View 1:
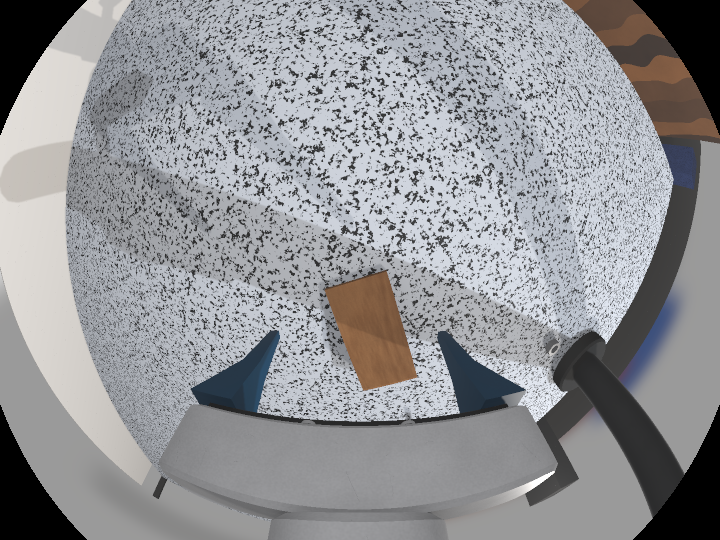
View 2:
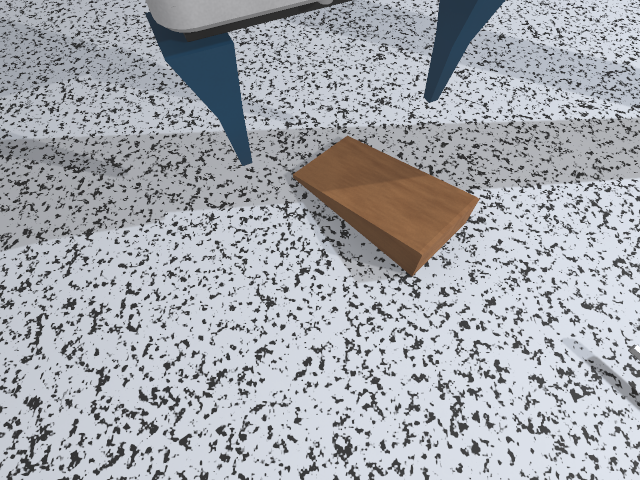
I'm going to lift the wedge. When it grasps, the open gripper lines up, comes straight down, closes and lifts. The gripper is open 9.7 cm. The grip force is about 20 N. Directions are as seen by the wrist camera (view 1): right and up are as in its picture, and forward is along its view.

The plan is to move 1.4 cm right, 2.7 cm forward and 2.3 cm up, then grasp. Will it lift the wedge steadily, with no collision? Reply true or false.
false

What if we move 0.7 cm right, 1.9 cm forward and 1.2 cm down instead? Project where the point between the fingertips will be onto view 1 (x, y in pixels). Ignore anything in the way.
(369, 345)
